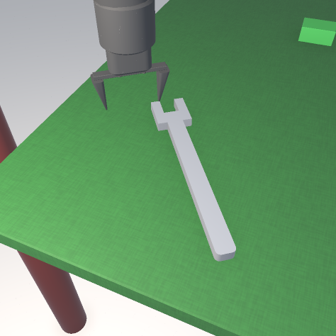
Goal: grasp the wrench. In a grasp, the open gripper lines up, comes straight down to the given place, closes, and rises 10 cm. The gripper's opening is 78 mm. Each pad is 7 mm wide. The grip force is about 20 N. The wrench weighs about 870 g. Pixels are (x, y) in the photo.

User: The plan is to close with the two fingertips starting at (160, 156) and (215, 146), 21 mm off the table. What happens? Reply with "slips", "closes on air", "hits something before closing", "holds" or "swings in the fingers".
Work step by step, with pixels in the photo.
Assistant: Way in: clear.
Between the pads: nothing. They close 7 mm short of it.
Answer: closes on air
